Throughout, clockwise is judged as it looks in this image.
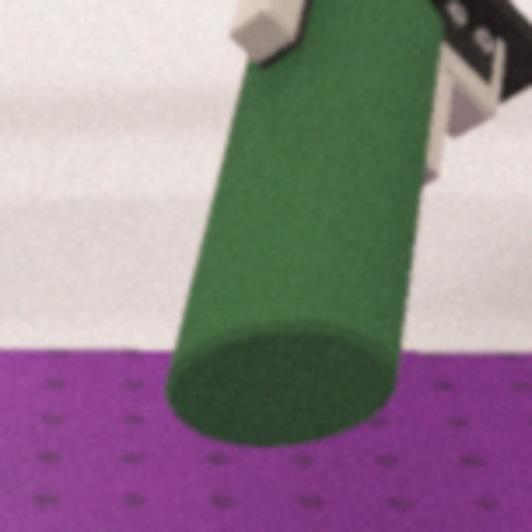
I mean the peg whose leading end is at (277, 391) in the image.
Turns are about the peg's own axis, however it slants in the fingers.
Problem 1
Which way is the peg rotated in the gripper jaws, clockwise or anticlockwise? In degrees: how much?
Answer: 11° clockwise

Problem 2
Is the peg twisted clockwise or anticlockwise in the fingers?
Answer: clockwise
